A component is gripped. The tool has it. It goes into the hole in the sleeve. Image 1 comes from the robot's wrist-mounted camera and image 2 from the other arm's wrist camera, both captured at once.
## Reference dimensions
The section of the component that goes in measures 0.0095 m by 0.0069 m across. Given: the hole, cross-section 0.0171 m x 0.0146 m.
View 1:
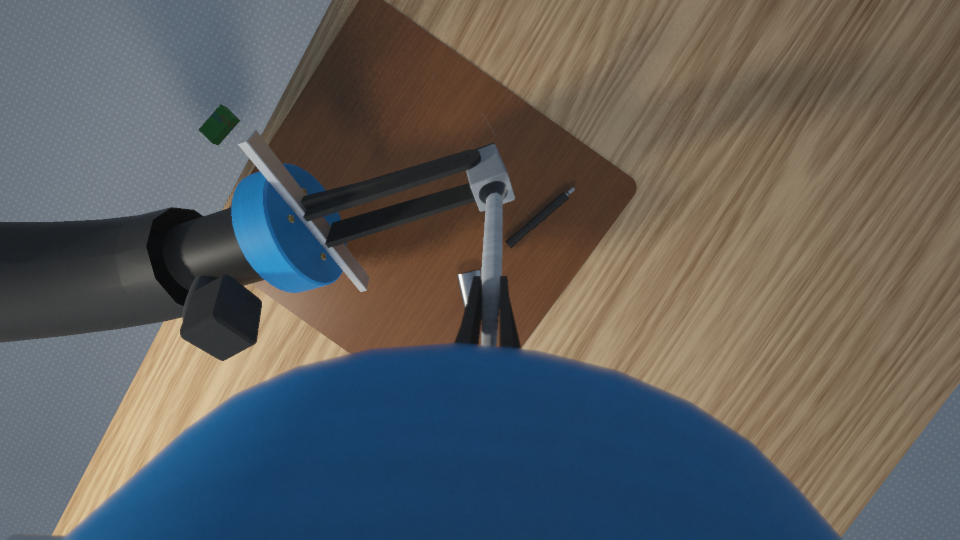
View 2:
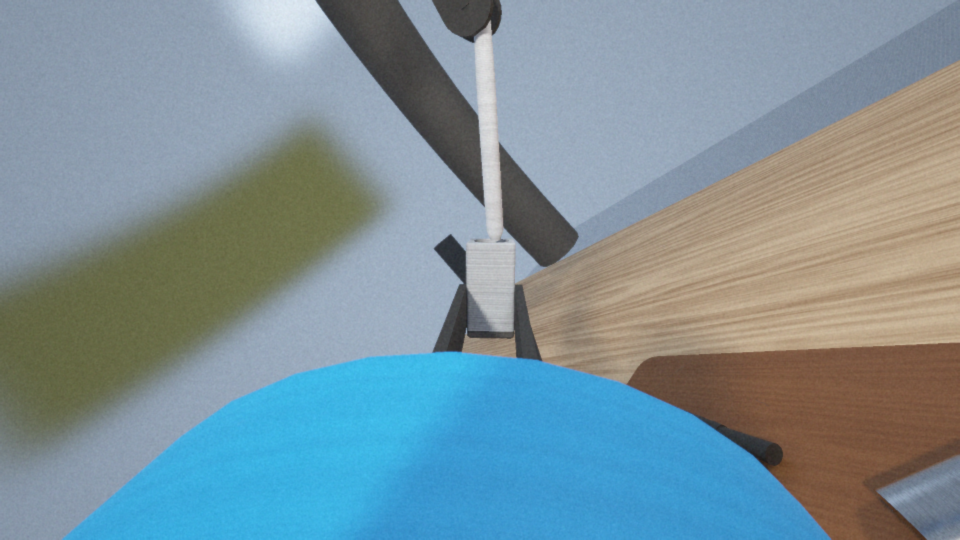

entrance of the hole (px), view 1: [493, 193]
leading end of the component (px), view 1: [494, 196]
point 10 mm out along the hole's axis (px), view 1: [496, 202]
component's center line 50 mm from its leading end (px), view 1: [492, 252]
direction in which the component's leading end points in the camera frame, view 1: [0.05, -0.69, 0.73]
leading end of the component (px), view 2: [495, 239]
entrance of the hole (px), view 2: [491, 240]
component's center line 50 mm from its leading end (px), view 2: [487, 110]
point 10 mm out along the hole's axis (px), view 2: [491, 216]
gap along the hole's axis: 0.7 mm
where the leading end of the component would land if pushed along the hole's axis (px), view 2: [495, 240]
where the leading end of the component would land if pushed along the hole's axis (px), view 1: [494, 195]
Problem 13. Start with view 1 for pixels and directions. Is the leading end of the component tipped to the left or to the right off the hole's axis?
right
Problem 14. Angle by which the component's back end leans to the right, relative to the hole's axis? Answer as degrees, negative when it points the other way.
-11.5
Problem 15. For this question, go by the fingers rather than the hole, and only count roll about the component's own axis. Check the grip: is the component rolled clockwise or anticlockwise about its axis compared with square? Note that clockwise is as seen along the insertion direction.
anticlockwise
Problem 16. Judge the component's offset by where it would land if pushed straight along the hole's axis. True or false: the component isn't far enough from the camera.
False
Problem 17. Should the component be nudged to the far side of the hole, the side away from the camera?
No
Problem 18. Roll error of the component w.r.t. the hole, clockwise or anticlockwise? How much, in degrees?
0.0°
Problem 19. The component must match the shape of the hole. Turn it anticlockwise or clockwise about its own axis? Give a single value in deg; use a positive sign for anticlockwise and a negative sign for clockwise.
0.0
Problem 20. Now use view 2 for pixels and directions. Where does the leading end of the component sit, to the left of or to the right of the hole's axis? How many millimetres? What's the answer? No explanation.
right, 1.8 mm
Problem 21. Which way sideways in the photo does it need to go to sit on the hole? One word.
left
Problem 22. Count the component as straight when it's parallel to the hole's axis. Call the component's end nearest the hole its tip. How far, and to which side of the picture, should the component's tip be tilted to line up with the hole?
3.8° to the left
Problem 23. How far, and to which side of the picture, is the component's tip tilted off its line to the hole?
3.8° to the right
